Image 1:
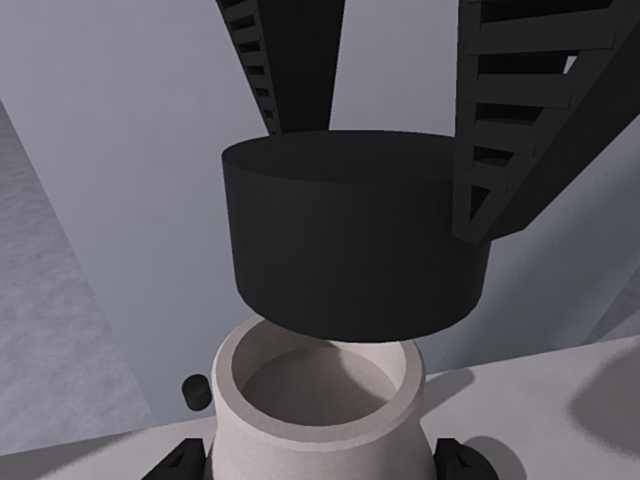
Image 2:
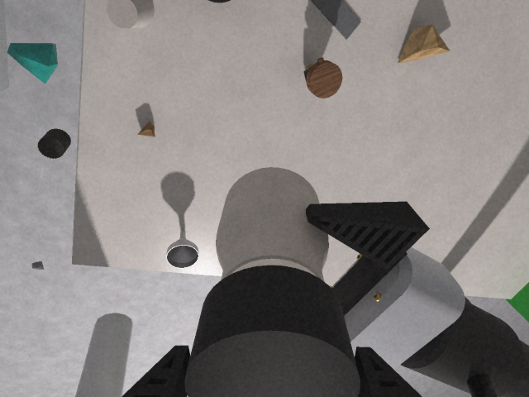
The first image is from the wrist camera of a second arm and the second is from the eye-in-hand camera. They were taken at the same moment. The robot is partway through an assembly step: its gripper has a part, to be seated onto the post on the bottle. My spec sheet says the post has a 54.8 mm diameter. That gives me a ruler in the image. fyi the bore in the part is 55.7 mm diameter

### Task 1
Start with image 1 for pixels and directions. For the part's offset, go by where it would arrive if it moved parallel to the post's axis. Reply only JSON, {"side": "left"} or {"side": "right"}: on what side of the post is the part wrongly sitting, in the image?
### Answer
{"side": "right"}
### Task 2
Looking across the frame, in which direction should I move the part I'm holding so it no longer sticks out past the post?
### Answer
To the left.
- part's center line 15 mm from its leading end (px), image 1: (357, 211)
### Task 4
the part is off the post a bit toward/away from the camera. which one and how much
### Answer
away, 6.7 mm
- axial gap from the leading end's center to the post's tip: 22.1 mm
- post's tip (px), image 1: (318, 353)
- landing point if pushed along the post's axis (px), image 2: (271, 282)
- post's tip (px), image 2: (272, 299)
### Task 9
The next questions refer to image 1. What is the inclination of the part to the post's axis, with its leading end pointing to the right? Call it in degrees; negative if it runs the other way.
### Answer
0
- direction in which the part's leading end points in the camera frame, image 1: [0.01, 0.92, 0.40]
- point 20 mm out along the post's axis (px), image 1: (317, 287)
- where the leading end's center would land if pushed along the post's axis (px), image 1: (353, 338)
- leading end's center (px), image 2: (271, 319)
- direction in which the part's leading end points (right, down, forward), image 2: [0.02, -0.47, 0.88]
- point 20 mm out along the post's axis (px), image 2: (272, 333)
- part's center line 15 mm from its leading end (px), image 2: (271, 351)
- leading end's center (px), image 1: (355, 267)
